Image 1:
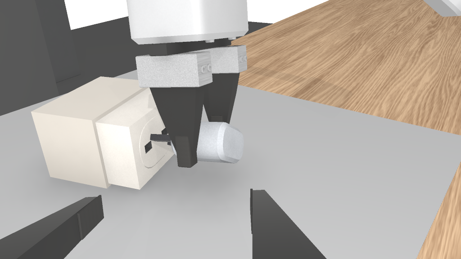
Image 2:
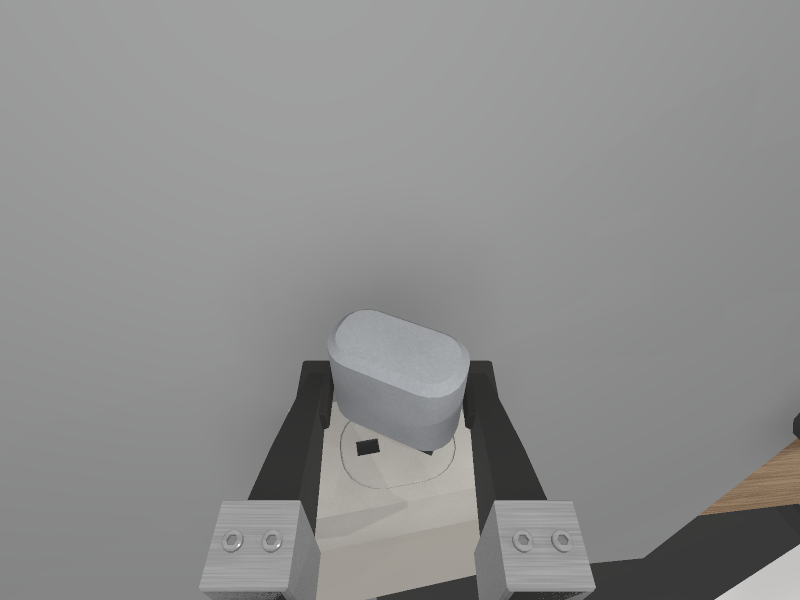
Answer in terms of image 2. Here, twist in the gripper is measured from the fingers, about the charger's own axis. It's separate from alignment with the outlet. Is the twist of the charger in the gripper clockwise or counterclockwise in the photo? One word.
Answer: clockwise
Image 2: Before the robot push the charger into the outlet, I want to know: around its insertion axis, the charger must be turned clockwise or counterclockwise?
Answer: Counterclockwise
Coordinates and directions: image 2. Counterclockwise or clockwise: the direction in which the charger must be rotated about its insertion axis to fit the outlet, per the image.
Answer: counterclockwise
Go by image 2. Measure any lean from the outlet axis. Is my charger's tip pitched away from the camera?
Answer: Yes.
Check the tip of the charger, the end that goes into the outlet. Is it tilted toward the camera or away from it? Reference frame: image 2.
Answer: Away from it
